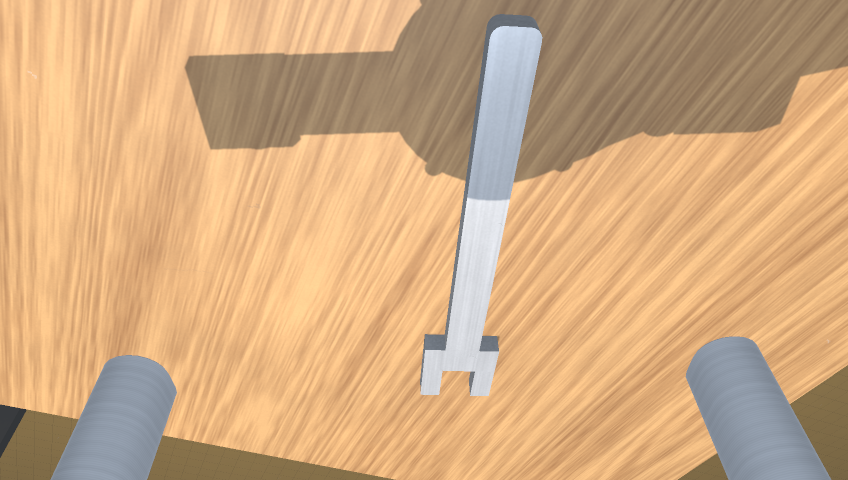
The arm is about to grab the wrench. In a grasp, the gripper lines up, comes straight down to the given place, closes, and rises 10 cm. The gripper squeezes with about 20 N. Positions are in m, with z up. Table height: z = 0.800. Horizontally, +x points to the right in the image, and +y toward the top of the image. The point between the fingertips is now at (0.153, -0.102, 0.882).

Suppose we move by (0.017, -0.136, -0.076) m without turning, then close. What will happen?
The fingers miss it, and close on air.

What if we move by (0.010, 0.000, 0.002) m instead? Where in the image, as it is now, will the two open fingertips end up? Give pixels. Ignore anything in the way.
(222, 389) and (747, 372)

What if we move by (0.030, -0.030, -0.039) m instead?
(357, 323) and (716, 312)

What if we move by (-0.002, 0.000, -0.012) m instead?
(182, 329) and (660, 314)
